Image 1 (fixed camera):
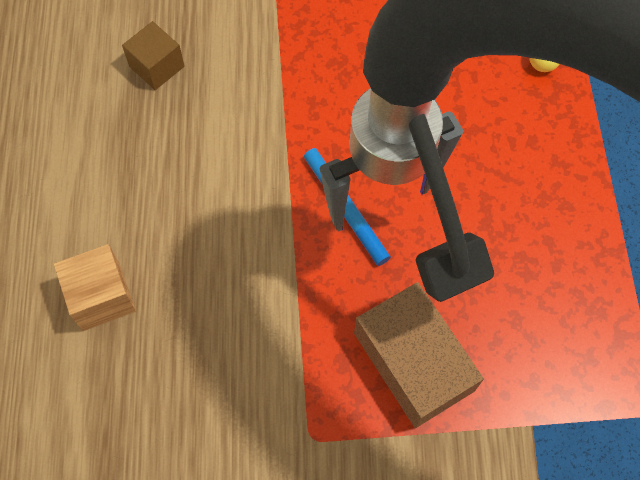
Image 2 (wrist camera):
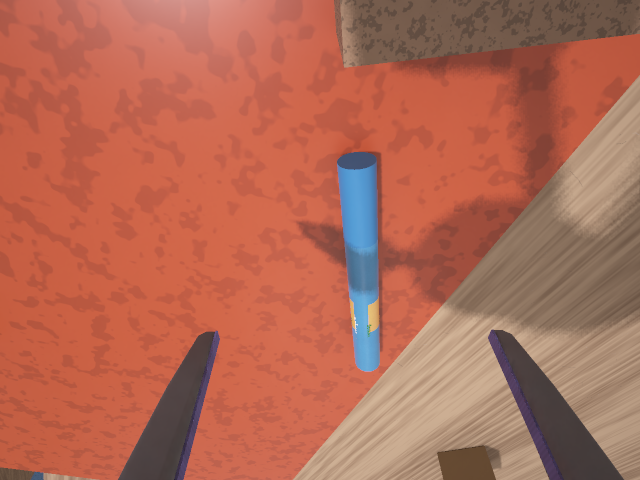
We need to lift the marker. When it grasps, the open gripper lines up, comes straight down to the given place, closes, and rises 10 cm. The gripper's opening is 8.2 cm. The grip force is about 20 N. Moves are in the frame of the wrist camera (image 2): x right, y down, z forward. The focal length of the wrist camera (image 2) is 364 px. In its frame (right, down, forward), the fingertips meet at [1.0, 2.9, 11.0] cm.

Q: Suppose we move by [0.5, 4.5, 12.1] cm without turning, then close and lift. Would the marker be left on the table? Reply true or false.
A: false

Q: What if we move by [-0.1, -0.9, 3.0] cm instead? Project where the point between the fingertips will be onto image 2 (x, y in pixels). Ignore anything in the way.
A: [344, 290]

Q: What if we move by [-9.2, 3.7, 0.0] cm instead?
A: [51, 455]

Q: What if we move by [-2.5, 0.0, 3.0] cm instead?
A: [282, 314]

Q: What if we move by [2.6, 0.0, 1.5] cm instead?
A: [425, 323]

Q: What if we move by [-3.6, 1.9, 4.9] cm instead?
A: [260, 349]

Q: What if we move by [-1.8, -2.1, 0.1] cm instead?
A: [295, 264]

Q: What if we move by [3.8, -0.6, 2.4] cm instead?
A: [451, 300]

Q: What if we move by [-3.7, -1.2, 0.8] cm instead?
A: [238, 291]
